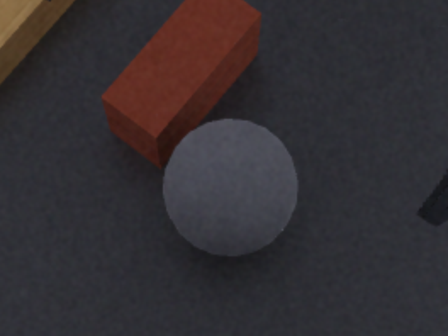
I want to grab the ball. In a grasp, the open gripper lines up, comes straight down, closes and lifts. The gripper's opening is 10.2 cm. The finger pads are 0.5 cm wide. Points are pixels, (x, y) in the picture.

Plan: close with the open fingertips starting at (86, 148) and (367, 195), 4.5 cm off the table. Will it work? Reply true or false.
false
